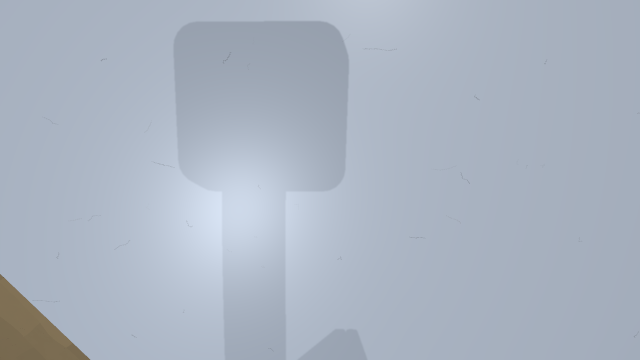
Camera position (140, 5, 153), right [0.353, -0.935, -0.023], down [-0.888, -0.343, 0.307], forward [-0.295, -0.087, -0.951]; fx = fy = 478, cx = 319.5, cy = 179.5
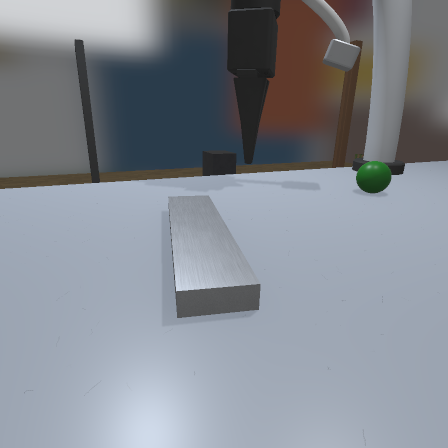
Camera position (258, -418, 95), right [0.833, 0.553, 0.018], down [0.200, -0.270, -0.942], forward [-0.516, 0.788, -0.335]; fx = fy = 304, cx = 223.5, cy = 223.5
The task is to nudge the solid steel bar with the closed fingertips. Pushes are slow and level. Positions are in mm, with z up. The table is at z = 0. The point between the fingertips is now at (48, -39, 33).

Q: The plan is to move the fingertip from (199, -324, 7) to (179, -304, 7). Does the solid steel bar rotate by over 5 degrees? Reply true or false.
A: false
